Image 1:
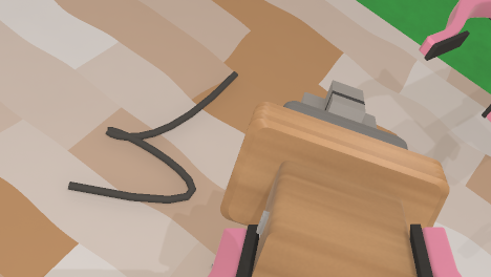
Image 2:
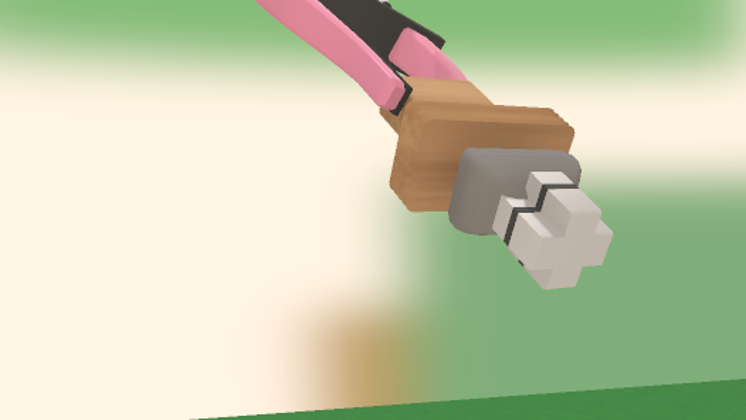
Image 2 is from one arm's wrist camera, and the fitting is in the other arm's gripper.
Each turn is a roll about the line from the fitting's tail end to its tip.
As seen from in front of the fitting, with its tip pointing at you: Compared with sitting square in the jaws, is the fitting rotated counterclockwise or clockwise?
counterclockwise
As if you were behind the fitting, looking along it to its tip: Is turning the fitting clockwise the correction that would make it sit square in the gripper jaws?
no
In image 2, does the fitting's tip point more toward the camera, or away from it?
toward
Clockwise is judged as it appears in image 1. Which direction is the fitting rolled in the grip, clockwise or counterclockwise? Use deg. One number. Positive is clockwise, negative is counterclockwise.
21
